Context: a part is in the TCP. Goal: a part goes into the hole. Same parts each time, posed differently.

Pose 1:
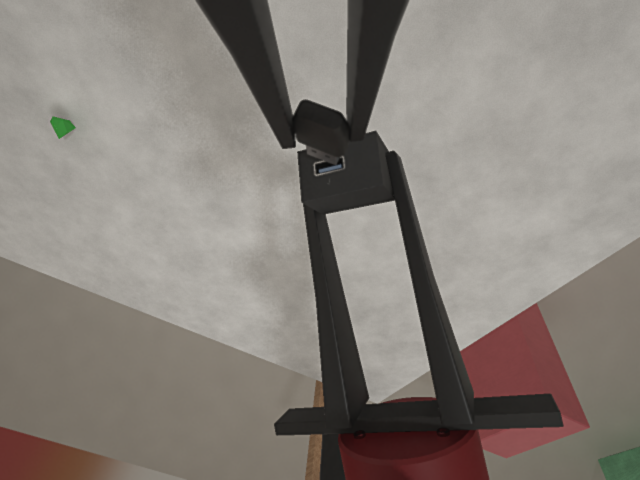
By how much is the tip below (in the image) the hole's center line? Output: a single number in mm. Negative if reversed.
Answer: -1

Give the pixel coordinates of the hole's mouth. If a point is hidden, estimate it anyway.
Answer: (329, 166)

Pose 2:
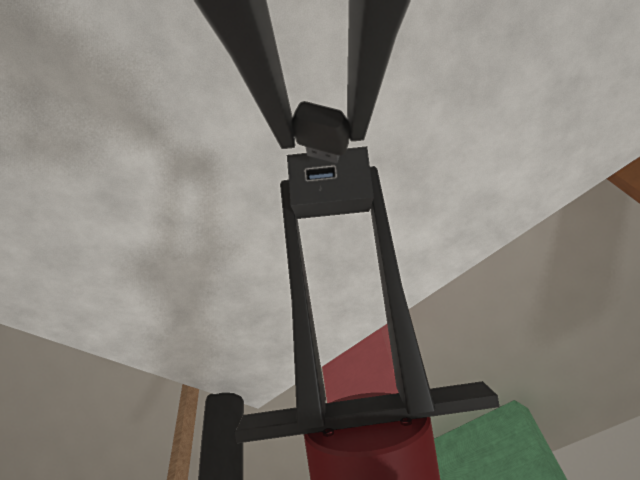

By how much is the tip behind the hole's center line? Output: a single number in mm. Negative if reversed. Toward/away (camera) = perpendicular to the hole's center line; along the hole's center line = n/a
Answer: 2

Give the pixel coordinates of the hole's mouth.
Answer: (320, 173)
